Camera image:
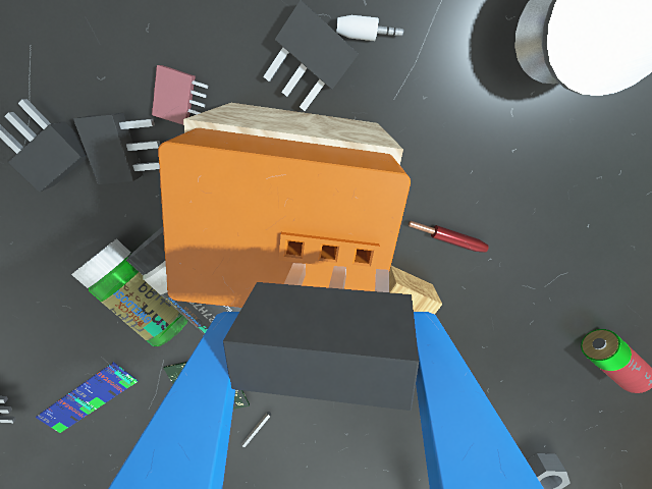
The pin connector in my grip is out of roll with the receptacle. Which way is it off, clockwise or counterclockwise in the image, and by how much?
Counterclockwise, by 8°.

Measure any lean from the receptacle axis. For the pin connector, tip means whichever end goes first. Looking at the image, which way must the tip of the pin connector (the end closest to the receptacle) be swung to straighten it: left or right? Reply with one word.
left

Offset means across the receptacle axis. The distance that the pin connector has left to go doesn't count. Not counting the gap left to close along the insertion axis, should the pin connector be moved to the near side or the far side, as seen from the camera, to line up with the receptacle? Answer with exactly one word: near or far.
far

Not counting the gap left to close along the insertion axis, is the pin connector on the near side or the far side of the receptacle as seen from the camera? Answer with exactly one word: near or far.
near

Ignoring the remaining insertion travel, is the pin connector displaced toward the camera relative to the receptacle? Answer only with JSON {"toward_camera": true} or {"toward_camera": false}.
{"toward_camera": true}

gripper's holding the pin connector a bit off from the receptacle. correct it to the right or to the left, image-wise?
to the left
